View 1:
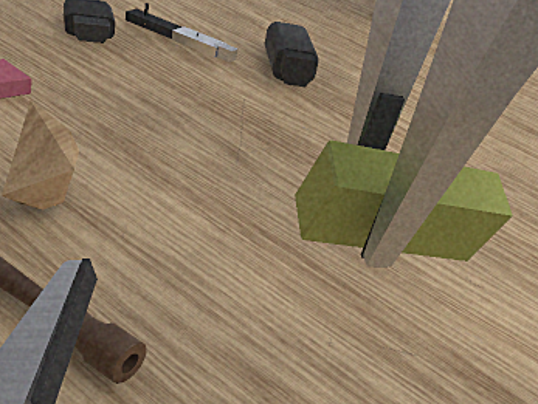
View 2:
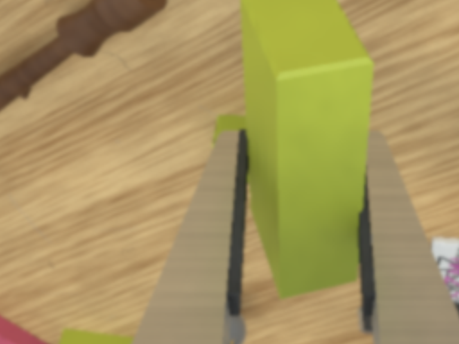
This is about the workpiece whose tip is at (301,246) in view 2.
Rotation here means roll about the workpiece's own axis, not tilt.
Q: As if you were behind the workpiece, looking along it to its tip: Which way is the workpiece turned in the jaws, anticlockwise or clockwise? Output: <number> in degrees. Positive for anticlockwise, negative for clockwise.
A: 16
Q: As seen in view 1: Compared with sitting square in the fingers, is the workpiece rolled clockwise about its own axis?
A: yes
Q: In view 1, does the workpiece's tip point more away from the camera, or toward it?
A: toward
